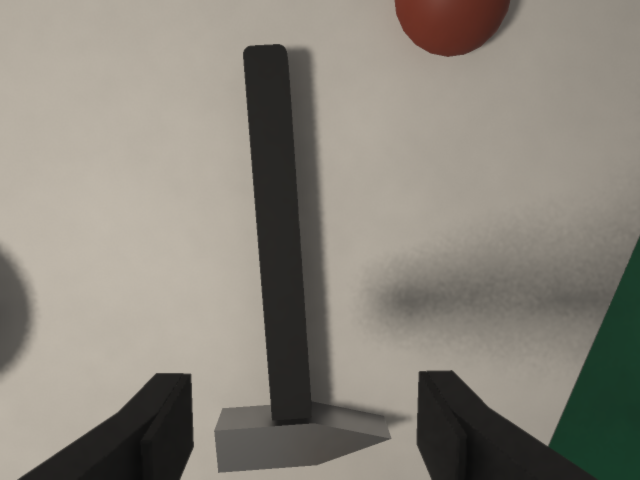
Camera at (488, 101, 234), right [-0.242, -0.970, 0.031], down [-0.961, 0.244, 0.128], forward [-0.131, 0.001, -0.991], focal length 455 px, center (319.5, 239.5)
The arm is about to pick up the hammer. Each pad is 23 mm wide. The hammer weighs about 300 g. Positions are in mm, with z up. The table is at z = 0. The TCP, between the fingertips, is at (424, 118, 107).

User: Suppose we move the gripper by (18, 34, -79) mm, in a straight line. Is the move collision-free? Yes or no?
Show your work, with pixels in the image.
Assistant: Path of the gripper's tip: (305, 408) to (225, 306)
Height above the table: 107 mm to 28 mm
Nothing is in the way.
Answer: Yes

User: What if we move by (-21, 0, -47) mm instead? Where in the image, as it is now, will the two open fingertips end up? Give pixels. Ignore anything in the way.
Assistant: (236, 399) and (400, 397)

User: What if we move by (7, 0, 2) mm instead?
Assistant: (184, 390) and (413, 387)
